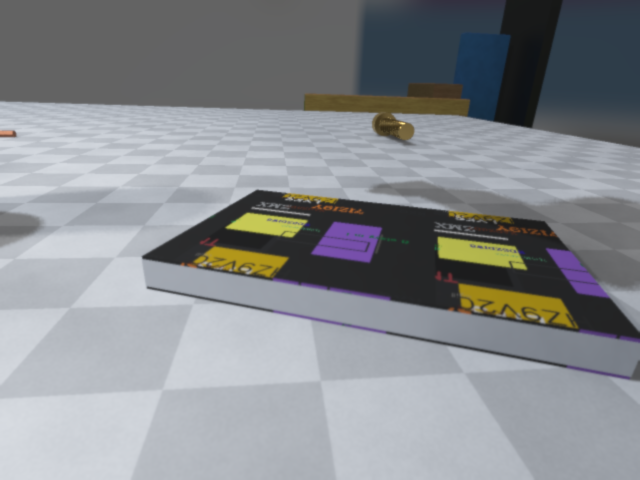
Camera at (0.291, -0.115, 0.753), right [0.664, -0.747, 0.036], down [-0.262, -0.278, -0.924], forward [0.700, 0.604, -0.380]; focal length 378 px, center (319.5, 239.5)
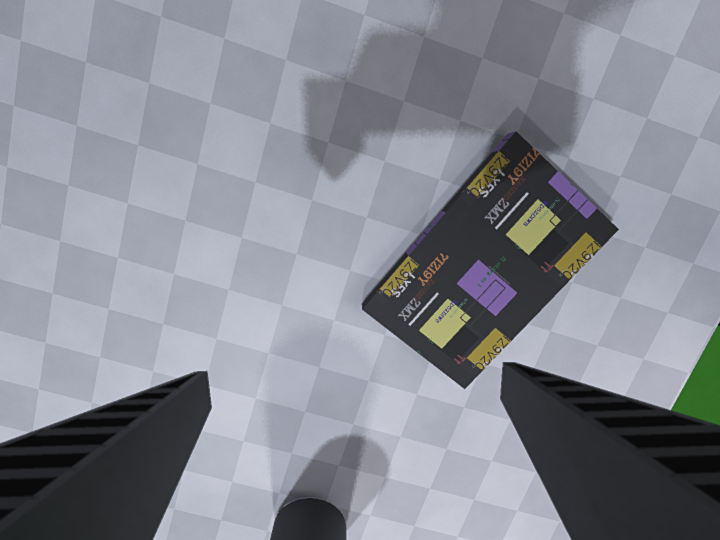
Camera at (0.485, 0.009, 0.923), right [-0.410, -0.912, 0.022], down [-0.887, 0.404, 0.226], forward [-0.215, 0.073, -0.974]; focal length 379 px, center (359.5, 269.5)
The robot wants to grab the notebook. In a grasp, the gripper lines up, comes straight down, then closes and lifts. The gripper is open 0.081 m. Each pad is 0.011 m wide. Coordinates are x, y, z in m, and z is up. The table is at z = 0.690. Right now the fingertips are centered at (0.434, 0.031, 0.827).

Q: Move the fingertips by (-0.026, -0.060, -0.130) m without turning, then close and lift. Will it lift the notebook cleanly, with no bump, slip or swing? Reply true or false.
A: false
